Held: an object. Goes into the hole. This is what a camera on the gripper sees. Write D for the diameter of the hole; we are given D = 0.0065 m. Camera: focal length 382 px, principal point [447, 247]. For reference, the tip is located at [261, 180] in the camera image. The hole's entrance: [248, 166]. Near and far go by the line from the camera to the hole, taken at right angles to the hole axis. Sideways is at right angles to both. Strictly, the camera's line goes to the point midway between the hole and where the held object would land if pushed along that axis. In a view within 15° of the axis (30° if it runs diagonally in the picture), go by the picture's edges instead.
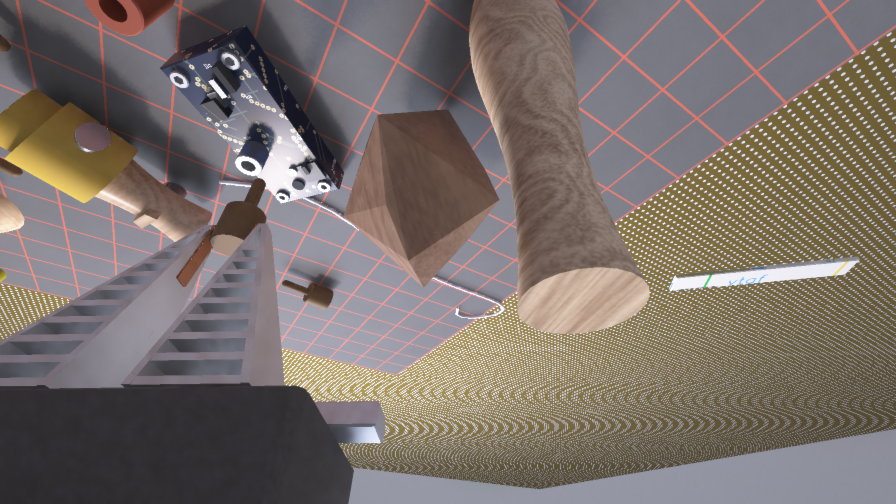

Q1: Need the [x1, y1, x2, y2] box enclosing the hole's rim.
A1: [240, 160, 255, 171]

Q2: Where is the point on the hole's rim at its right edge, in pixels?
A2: [255, 169]

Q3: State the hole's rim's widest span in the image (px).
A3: 16 px

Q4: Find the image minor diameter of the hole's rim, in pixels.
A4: 10 px

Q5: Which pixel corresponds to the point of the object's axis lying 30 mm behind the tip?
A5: [238, 232]

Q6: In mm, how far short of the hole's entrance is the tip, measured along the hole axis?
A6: 9.6 mm

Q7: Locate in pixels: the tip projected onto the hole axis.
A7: [240, 180]

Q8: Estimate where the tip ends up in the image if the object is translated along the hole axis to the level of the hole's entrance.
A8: [267, 166]

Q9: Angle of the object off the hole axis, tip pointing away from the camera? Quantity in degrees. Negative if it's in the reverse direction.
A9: -1

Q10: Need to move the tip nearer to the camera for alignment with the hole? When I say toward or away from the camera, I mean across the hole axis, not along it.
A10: No

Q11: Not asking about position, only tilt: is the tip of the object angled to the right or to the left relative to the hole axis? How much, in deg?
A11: Left, 1 deg

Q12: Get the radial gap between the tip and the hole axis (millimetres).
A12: 8.9 mm
